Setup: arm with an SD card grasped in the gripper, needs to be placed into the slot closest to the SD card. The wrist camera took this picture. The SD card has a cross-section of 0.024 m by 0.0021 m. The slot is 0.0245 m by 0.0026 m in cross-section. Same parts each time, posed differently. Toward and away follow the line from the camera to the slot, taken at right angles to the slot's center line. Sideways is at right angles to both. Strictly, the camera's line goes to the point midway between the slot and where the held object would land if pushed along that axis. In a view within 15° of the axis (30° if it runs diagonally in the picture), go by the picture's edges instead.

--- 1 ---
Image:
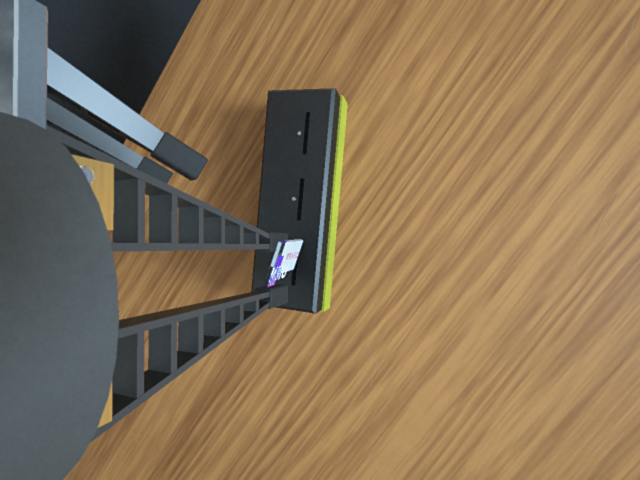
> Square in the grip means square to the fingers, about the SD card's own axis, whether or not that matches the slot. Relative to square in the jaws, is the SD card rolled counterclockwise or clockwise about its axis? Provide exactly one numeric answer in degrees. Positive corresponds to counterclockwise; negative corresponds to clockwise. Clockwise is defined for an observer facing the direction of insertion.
-21
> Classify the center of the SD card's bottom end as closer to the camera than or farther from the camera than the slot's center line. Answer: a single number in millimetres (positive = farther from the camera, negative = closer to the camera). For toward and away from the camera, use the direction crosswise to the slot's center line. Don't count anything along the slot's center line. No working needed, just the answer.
-0.8
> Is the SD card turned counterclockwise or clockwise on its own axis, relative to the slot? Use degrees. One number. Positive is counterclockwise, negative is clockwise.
-15
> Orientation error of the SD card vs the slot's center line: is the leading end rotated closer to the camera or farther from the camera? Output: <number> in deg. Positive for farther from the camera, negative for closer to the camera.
-1
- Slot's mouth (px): x=294, y=264

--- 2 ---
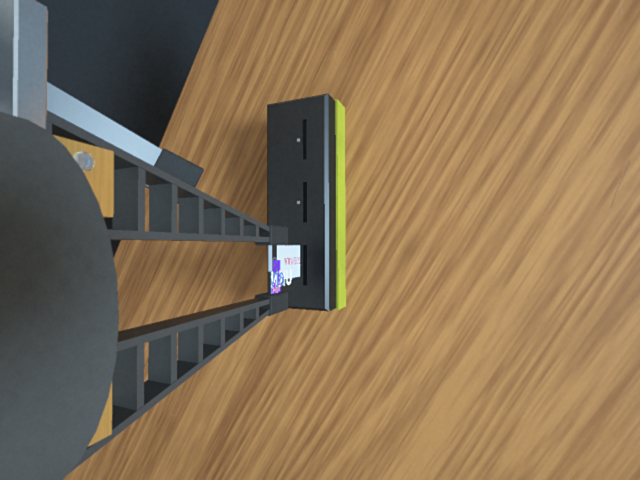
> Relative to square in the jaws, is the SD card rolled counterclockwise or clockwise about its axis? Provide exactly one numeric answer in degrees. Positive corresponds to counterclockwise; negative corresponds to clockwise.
0
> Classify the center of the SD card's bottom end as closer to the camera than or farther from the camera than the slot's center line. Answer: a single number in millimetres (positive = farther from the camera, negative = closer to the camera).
0.0
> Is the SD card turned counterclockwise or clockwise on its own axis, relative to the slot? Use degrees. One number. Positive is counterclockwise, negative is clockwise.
0
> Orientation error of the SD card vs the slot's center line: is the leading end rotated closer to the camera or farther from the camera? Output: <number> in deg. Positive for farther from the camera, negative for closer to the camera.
0
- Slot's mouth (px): x=305, y=265

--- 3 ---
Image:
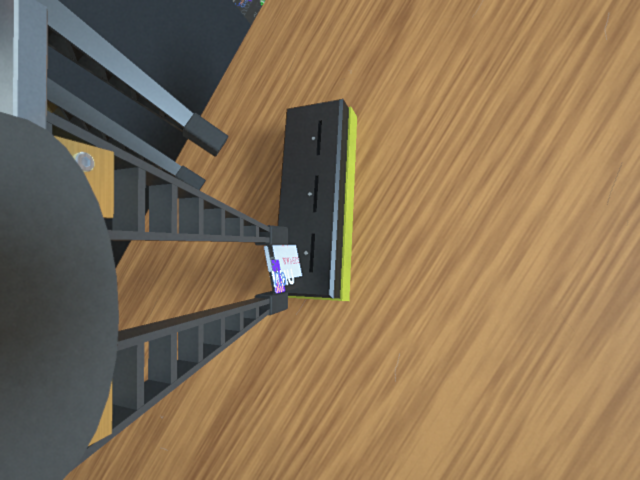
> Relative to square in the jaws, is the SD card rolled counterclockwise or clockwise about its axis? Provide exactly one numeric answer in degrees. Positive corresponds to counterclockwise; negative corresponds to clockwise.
12
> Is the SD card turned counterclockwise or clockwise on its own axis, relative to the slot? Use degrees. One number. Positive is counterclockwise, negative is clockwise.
12
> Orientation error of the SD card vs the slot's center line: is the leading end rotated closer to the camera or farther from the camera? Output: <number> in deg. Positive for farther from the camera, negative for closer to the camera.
3
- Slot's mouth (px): x=312, y=252

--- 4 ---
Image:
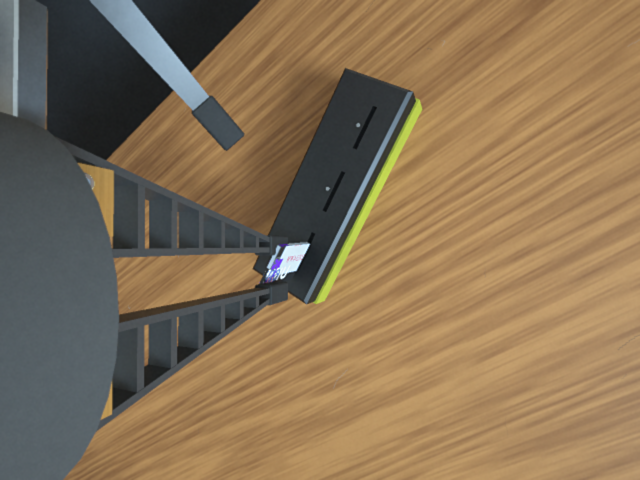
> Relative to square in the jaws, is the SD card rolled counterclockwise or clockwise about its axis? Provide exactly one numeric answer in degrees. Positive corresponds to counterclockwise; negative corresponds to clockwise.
-31
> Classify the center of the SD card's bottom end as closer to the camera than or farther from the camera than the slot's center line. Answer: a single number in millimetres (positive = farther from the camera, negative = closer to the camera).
3.0
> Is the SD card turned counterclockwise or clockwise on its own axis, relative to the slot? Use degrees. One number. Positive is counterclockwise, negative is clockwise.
-2
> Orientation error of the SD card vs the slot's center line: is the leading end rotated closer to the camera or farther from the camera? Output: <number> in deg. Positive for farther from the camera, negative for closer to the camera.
-2
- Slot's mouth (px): x=304, y=251

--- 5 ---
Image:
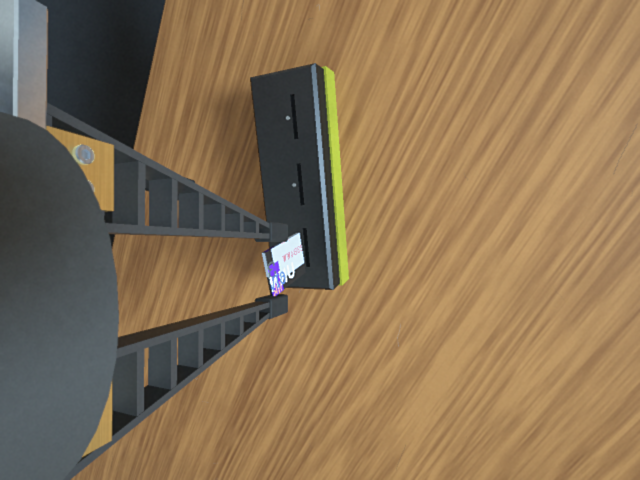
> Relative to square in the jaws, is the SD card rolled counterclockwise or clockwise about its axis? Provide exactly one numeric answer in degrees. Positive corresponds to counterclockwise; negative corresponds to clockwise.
-2
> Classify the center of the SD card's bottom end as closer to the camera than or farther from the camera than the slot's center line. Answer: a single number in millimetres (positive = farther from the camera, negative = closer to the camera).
-2.3
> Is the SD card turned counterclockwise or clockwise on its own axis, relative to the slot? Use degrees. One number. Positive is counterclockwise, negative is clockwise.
0
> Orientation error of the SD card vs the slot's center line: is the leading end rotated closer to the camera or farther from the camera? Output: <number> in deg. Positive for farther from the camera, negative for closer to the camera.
-10
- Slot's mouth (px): x=306, y=247

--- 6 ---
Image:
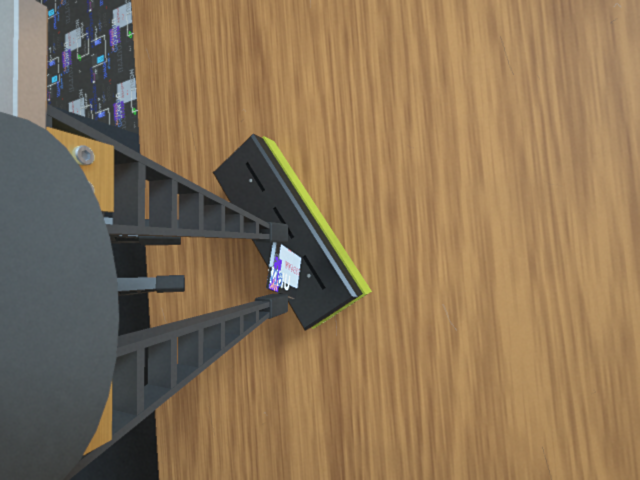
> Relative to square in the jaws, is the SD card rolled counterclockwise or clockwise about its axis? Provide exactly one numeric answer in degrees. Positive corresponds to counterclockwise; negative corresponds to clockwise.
0
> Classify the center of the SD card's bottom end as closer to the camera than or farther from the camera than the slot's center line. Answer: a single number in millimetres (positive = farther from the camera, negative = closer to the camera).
2.8
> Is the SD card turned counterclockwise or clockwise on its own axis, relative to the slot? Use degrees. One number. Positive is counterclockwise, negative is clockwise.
-34
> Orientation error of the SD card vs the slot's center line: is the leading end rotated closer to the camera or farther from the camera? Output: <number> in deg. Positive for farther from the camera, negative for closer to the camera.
6
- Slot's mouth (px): x=313, y=272

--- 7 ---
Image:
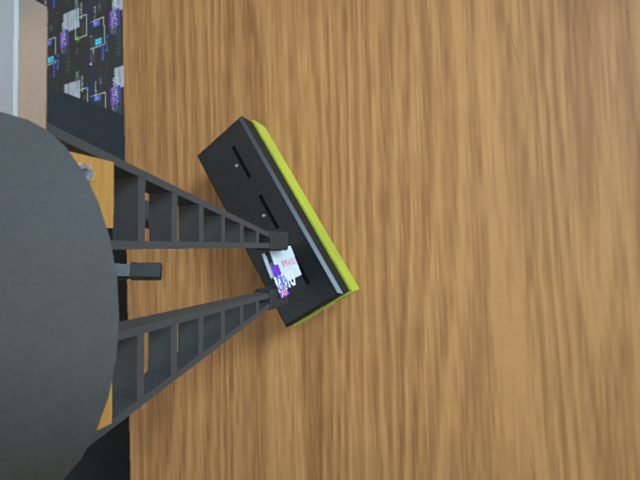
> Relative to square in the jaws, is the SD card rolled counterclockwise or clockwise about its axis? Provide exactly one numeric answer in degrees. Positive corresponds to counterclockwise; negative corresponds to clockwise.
20
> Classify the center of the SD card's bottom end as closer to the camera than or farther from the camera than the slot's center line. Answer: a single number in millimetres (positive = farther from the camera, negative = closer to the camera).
0.1
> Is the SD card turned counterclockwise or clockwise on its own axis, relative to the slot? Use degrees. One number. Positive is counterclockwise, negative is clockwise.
-12
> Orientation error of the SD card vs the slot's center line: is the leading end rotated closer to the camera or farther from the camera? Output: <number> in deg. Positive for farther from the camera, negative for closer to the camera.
3
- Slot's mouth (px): x=298, y=265

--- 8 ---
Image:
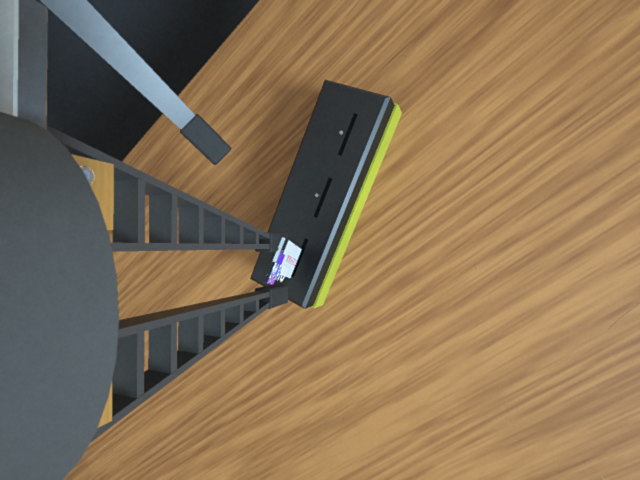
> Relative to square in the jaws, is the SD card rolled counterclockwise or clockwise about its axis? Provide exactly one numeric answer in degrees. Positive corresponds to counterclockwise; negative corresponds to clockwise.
-20
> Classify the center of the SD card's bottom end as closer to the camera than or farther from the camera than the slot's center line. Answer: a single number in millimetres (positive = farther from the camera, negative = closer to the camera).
2.1
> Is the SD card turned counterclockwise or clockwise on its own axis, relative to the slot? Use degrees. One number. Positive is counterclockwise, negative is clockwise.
5
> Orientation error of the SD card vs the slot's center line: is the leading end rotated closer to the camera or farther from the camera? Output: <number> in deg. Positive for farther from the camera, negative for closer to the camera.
12
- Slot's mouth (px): x=299, y=257
